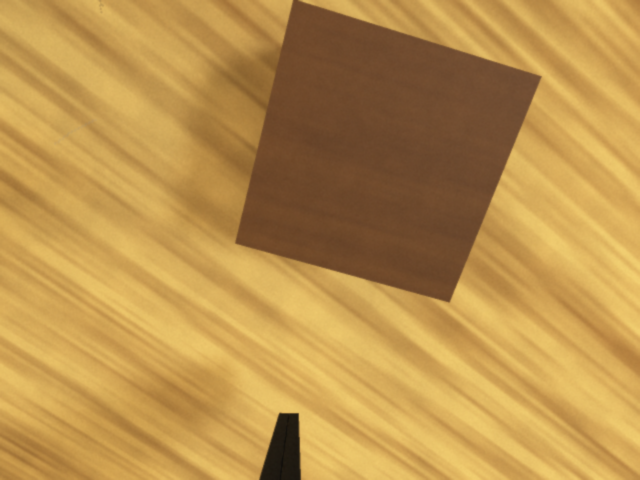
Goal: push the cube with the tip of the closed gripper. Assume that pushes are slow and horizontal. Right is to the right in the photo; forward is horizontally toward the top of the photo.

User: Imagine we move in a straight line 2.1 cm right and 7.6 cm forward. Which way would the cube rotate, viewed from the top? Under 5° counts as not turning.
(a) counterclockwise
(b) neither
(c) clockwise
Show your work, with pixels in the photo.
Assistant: The push goes from [290, 429] to [376, 146].
In the photo, it goes mostly up.
The center of mass is at [368, 153]. Projected to the push's height, it's at [374, 159].
The push's line passes through the center of mass.
Pushing up, through the center of mass, slides it with almost no turn.
Answer: b

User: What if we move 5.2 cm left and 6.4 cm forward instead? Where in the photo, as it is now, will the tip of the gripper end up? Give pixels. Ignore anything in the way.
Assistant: [65, 197]

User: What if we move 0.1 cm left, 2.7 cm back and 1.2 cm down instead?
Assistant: [292, 473]

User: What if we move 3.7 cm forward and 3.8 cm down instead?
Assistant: [298, 255]
